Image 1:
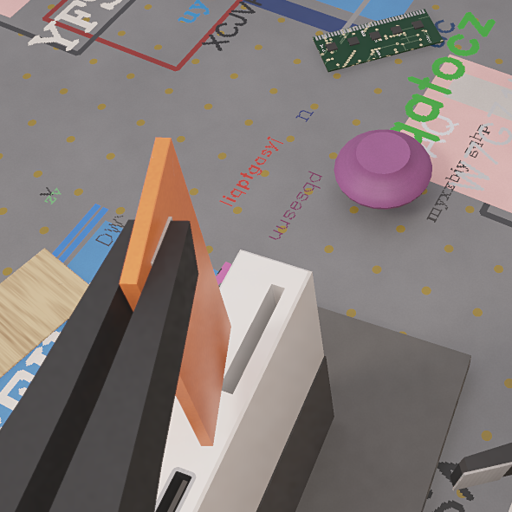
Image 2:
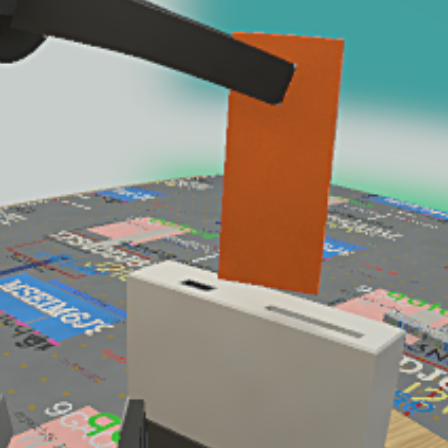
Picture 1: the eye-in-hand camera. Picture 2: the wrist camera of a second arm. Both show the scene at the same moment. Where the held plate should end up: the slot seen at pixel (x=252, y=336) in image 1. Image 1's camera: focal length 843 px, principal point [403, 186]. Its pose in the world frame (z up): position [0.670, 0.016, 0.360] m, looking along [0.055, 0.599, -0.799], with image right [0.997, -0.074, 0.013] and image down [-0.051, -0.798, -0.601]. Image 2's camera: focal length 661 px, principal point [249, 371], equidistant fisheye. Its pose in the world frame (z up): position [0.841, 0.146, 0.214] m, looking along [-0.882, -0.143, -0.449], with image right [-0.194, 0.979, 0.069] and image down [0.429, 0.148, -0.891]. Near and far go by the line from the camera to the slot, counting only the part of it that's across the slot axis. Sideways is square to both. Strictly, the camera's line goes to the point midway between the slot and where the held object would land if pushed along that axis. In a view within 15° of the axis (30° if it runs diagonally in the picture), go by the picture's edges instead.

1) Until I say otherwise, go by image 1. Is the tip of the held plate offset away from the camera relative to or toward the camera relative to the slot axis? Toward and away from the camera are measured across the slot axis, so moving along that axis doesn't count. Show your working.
Image 1: tip at [217, 383], slot at [252, 336]
Image 2: tip at [267, 286], slot at [313, 321]
Let g be the gap along the axis, d the offset away from image 1's camera, and s the offset to the right in image 1
s ≈ -13.5 mm
In image 1 it looks -9.3 mm out along the axis: 0.47 g + 0.88 d + 0.05 s = -9.3
In image 2 it looks 10.1 mm out along the axis: 0.93 g + 0.1 d - 0.36 s = 10.1
Solving: g = 7.1 mm, d = -13.6 mm
Answer: Toward

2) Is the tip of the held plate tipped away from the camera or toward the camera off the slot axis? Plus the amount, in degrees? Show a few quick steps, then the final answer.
If it were straight, the held plate would be seen about 26° from end-on
It's seen about 26° from end-on
Its back end leans 26 - 26 = 0°
Answer: 0 degrees

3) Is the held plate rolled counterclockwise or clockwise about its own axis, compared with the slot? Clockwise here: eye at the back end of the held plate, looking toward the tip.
Counterclockwise
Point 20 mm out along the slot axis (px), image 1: [243, 303]
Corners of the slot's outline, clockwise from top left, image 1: [271, 283], [285, 288], [232, 394], [217, 389]
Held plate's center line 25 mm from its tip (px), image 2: [273, 215]
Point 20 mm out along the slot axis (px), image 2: [319, 263]
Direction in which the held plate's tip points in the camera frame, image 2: [-0.07, 0.89, 0.45]
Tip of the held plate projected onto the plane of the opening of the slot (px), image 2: [266, 305]
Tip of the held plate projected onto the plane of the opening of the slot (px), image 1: [221, 394]
